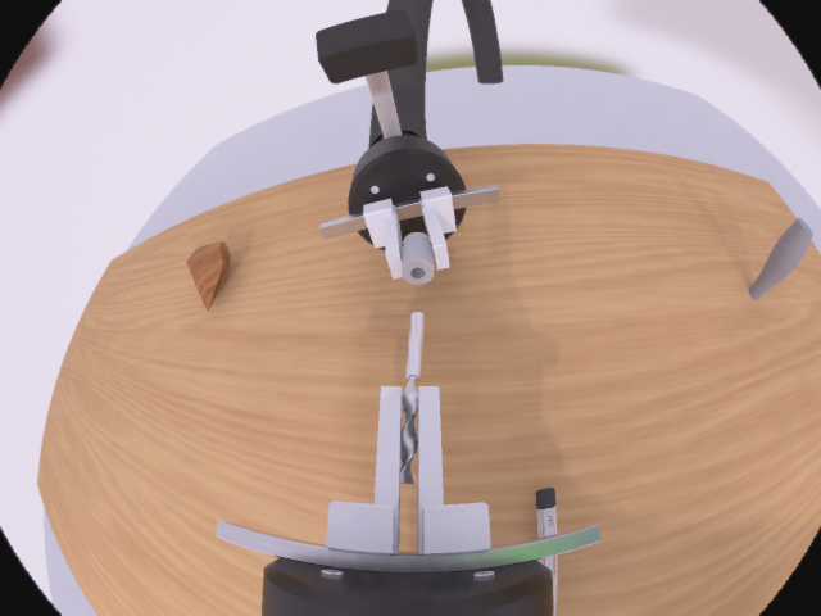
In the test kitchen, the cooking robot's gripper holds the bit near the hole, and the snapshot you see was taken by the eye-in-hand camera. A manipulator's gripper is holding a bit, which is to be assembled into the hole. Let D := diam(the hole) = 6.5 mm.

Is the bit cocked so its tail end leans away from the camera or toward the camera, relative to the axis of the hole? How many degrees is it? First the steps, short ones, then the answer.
If it were straight, the bit would be seen about 49° from end-on
It's seen about 51° from end-on
Its tail end leans 51 - 49 = 2° away from the camera, so its leading end points toward the camera
Answer: 2° away

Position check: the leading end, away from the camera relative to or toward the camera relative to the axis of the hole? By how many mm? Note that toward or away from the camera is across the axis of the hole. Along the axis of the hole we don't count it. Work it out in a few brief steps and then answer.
Leading end at [418, 315], hole at [417, 273]
Gap along the axis ≈ 21.9 mm
Pushed straight in, it lands at [417, 279]
Its miss has a component of 6.3 px away from the camera
Scale that way ≈ 1.64 px/mm
Offset = 6.3 / 1.64 = 3.8 mm
Answer: 3.8 mm away

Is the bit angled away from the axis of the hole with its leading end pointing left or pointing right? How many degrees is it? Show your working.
Leading end at [418, 315]
50 mm back along its center line: [408, 436]
If it were straight, that would be at [419, 435]
The difference has a component of 10.4 px left
At about 3.17 px/mm, that's 10.4 / 3.17 = 3.3 mm
Its tail end leans asin(3.3 / 50) = 4° that way, so its leading end points right
Answer: 4° right

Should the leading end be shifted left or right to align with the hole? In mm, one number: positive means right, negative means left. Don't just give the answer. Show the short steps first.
Leading end at [418, 315], hole at [417, 273]
Gap along the axis ≈ 21.9 mm
Pushed straight in, it lands at [417, 279]
Its miss has a component of 0.3 px left
Scale that way ≈ 2.19 px/mm
Offset = 0.3 / 2.19 = 0.1 mm
Answer: 0.1
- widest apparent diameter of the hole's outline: 14 px
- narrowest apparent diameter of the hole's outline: 11 px
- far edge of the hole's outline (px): [418, 278]
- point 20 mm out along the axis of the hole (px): [418, 305]
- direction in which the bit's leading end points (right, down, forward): [0.07, -0.75, 0.65]
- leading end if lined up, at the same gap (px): [418, 309]
